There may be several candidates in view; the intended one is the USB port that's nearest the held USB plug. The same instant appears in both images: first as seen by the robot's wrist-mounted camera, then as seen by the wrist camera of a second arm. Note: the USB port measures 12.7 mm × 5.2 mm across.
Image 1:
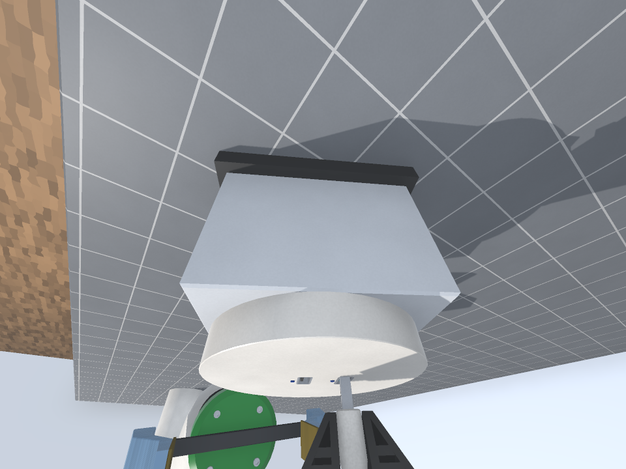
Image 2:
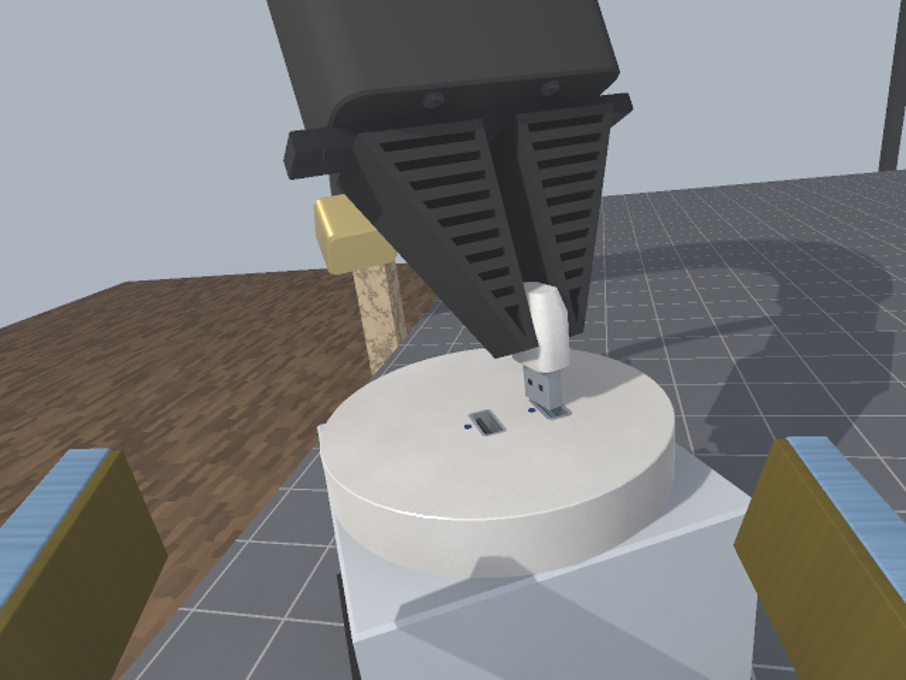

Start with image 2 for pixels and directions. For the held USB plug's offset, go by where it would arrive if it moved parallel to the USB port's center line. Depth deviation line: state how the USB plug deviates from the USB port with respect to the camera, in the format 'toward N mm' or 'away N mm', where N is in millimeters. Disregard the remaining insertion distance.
away 3.0 mm

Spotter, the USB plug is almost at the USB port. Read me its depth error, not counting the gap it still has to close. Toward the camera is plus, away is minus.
-3.0 mm

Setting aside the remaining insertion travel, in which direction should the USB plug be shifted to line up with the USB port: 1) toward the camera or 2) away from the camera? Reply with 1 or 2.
1

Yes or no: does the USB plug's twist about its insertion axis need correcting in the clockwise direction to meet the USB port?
Yes

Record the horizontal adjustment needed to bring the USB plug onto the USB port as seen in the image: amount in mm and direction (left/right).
1.6 mm right
